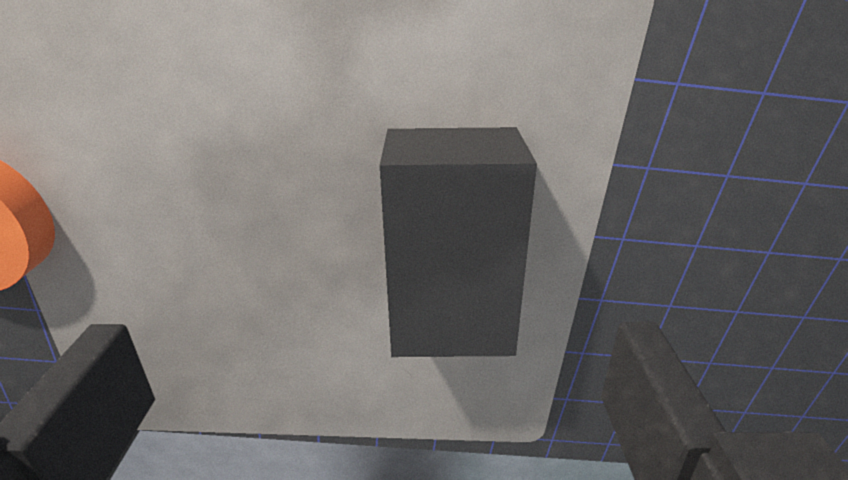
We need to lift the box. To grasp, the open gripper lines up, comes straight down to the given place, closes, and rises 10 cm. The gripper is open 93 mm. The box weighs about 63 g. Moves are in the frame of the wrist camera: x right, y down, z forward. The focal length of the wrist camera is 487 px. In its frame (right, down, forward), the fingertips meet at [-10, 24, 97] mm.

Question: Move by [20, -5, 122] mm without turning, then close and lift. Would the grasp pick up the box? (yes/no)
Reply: yes

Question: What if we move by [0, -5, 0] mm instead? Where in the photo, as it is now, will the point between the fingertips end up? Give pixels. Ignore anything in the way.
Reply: [375, 337]
